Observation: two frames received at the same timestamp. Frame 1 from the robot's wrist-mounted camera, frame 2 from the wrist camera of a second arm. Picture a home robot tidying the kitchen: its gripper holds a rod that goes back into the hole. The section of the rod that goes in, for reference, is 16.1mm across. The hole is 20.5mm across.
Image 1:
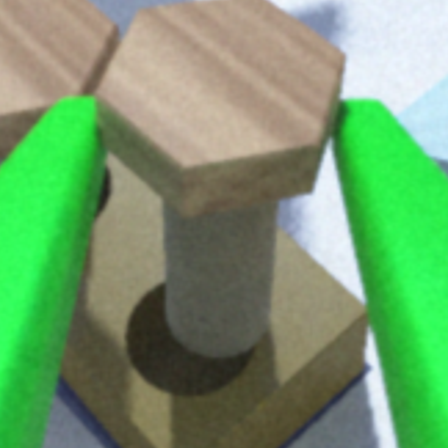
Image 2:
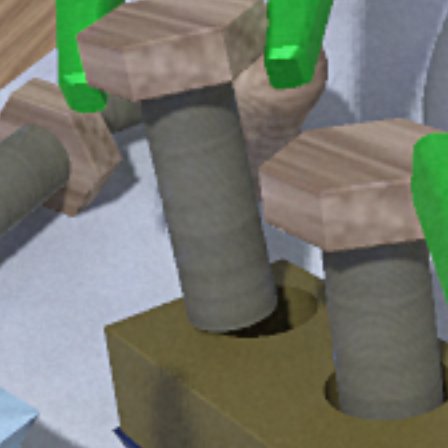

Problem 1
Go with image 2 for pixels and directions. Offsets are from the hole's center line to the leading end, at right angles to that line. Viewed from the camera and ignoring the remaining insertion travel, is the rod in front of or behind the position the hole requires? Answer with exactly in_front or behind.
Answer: in_front
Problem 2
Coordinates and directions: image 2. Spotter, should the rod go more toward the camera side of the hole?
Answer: No
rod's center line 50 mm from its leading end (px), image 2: (174, 38)
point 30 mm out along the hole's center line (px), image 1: (176, 229)
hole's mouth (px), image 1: (190, 333)
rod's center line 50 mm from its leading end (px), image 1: (222, 95)
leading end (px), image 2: (232, 307)
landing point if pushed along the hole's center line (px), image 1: (219, 316)
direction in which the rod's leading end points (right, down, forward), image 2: [0.20, 0.94, 0.28]
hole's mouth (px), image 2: (260, 310)
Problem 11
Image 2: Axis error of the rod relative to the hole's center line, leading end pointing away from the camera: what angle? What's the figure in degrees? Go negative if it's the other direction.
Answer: +2
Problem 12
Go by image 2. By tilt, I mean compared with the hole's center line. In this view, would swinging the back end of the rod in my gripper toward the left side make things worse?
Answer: Yes
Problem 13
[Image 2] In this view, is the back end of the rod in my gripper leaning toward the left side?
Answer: Yes
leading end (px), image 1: (218, 309)
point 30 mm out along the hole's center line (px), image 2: (239, 150)
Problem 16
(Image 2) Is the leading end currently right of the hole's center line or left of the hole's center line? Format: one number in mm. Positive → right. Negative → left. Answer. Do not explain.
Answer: -4.9
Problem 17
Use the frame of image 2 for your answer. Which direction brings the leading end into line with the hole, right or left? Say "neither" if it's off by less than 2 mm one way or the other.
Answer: right
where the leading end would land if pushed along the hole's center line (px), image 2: (234, 318)
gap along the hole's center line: 2.1 mm
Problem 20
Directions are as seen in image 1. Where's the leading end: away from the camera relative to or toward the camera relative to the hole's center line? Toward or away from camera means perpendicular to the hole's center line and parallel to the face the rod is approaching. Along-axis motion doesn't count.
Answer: away
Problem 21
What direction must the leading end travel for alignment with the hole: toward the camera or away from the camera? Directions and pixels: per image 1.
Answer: toward
